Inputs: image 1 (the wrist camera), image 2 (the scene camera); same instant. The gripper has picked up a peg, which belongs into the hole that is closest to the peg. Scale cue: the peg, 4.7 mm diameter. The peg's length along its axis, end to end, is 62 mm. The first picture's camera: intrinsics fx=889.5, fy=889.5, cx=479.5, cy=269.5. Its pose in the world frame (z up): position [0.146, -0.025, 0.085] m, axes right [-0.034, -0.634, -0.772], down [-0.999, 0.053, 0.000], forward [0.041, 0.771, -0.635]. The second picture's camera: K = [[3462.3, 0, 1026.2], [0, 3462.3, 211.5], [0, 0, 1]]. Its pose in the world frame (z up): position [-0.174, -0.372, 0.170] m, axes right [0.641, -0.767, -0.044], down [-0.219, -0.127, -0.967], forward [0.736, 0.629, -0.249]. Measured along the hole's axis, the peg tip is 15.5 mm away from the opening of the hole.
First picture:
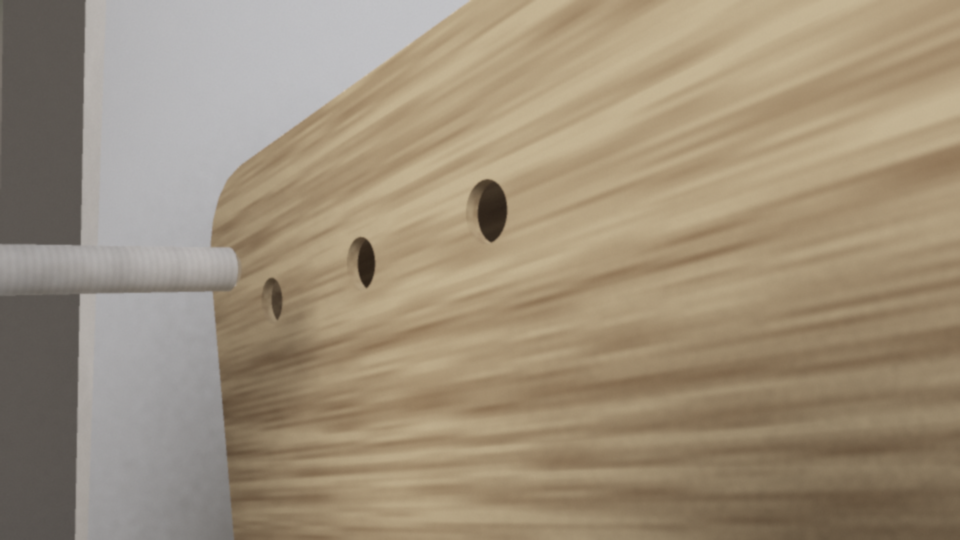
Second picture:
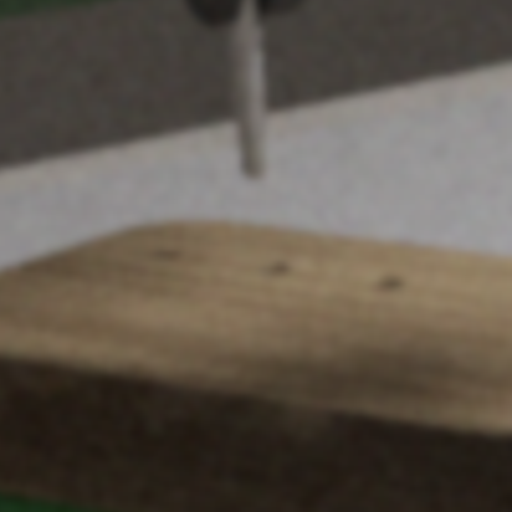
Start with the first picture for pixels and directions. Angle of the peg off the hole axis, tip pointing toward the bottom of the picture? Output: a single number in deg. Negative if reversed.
-0.1
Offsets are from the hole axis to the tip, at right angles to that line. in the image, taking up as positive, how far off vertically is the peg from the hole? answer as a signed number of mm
-0.7 mm
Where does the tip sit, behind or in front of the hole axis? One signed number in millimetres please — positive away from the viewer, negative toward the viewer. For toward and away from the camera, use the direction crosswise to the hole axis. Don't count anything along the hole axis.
0.2
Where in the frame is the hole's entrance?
(360, 263)
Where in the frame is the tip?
(235, 269)
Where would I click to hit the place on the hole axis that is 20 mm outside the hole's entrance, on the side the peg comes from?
(195, 262)
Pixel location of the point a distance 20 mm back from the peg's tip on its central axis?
(30, 269)
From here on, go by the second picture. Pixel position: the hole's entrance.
(271, 269)
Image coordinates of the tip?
(257, 175)
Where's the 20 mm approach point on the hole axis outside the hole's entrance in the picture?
(258, 147)
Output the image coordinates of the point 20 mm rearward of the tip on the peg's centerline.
(244, 51)
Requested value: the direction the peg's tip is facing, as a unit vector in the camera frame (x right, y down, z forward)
[0.05, 0.97, 0.25]
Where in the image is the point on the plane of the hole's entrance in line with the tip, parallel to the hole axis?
(267, 270)
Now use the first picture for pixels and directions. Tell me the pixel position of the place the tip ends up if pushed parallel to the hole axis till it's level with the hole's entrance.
(359, 269)
